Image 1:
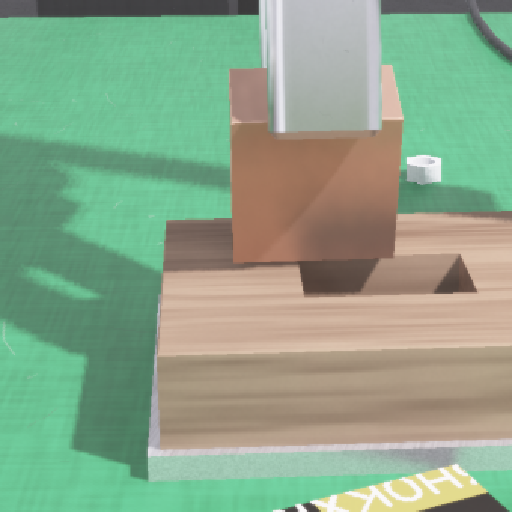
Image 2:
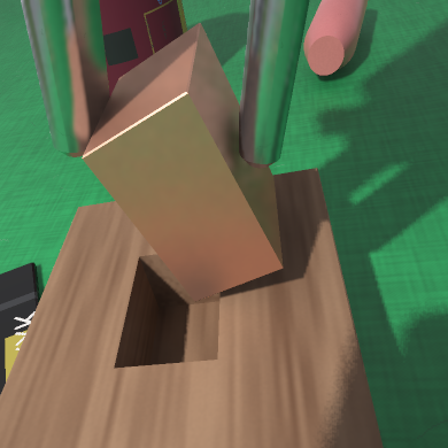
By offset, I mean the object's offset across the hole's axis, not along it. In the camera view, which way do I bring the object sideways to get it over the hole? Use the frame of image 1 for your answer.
To the right

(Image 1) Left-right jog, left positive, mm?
-15 mm

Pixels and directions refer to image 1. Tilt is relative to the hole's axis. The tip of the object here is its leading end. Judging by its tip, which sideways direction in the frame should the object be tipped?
Right

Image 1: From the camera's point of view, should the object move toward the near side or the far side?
Toward the near side.

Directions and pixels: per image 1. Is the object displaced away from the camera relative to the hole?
Yes

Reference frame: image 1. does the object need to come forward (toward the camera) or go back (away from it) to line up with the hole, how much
forward, 12 mm

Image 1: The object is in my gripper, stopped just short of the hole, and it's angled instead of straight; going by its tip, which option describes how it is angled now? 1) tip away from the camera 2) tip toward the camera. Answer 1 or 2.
1

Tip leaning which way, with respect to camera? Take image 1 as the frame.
Away from the camera.
